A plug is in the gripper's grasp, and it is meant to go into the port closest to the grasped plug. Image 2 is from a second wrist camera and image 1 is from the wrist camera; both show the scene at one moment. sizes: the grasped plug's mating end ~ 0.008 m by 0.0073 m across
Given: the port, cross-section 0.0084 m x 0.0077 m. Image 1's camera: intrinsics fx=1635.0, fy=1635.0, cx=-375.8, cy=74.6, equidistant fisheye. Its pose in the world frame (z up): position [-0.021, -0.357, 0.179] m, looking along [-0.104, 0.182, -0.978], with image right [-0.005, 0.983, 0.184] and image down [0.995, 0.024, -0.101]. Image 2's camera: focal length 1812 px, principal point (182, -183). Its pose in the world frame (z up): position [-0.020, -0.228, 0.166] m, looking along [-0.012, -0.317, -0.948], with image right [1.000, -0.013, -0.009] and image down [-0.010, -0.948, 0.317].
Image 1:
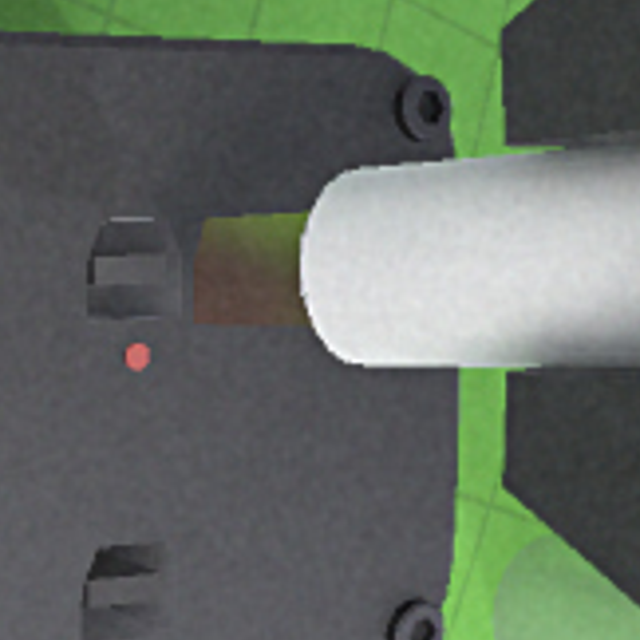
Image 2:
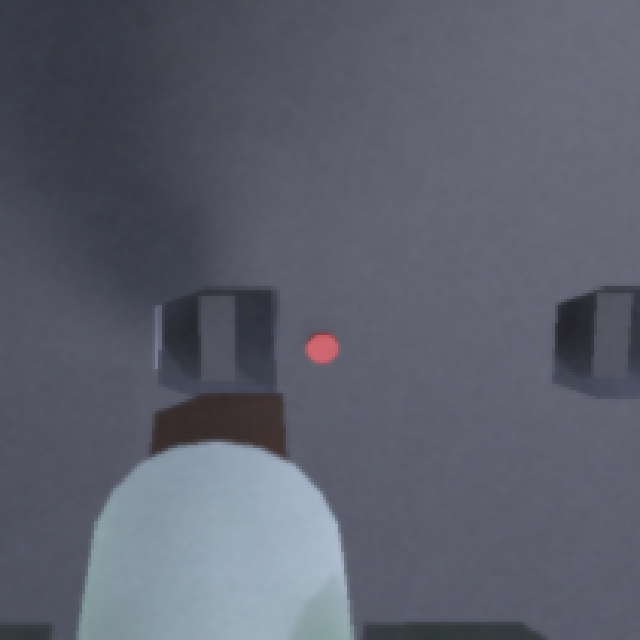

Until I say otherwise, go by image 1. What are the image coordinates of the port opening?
(135, 269)
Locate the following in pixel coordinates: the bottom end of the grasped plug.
(231, 270)
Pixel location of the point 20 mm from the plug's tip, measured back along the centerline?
(456, 263)
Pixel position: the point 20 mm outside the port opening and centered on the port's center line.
(276, 271)
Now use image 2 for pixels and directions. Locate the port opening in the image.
(217, 345)
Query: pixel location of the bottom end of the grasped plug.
(219, 459)
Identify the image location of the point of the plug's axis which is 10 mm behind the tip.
(217, 542)
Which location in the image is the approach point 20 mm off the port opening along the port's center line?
(221, 568)
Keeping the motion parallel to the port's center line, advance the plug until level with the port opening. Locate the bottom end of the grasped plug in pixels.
(217, 331)
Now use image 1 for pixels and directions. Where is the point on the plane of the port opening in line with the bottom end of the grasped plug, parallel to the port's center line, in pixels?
(147, 269)
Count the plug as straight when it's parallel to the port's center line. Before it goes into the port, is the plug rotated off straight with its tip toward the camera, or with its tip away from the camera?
It's rotated with its tip toward the camera.
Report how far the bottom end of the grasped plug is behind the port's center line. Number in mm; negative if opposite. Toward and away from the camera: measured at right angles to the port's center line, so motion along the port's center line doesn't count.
1.0
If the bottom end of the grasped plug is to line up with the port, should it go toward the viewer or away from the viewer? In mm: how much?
1.0 mm toward
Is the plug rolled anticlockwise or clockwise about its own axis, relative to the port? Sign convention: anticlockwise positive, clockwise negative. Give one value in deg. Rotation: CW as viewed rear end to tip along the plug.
0
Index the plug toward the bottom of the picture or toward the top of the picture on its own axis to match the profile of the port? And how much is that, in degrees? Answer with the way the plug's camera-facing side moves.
0°
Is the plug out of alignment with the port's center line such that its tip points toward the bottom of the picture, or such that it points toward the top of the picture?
down
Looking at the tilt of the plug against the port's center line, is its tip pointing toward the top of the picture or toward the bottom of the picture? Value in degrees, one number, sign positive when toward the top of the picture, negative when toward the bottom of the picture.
-2
